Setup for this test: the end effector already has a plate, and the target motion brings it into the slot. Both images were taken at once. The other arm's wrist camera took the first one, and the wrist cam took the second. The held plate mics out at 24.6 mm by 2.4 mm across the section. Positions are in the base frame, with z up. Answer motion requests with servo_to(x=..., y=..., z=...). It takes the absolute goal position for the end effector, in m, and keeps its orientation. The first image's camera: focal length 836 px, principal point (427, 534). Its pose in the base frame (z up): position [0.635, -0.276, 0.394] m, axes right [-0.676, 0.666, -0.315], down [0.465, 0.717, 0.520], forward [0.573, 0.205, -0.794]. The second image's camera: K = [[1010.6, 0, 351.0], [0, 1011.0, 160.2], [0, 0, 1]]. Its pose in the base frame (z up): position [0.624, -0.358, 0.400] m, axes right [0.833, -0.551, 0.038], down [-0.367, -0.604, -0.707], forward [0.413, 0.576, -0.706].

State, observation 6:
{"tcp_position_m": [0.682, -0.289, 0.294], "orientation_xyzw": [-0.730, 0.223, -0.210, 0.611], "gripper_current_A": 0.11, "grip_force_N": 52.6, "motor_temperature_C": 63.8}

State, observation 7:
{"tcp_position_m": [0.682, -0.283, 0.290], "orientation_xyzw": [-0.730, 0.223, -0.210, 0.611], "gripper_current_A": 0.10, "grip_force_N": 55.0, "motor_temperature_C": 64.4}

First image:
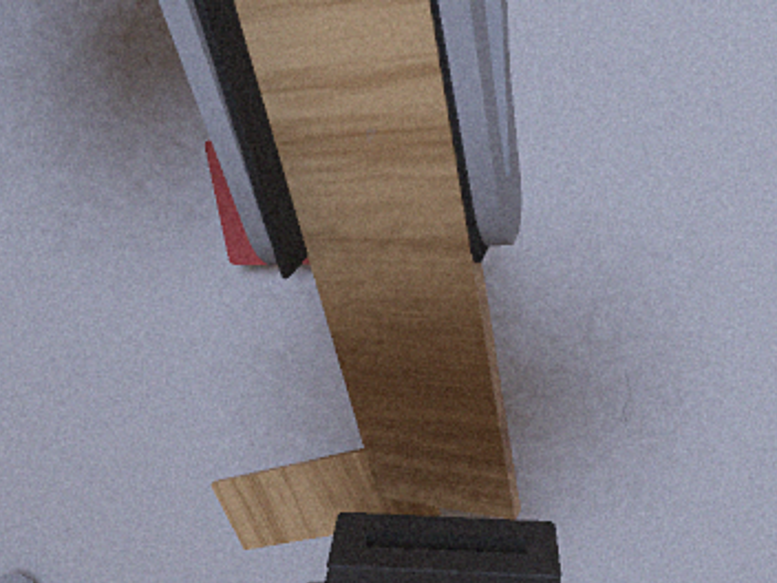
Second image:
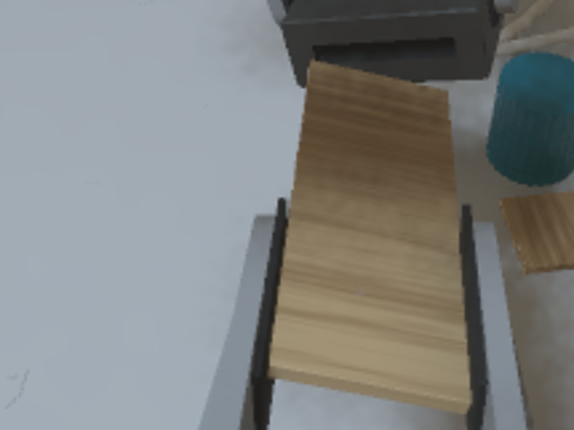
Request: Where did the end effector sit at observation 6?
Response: [0.682, -0.289, 0.294]
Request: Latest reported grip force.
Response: 55.0 N
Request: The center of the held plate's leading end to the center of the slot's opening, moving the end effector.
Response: servo_to(x=0.686, y=-0.279, z=0.292)
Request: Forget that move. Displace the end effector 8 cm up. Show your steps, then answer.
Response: Now at [0.682, -0.283, 0.290]
Move by [0.000, 0.000, 0.080]
x: 0.682 + 0.000 = 0.682
y: -0.283 + 0.000 = -0.283
z: 0.290 + 0.080 = 0.370
Final answer: servo_to(x=0.682, y=-0.283, z=0.370)
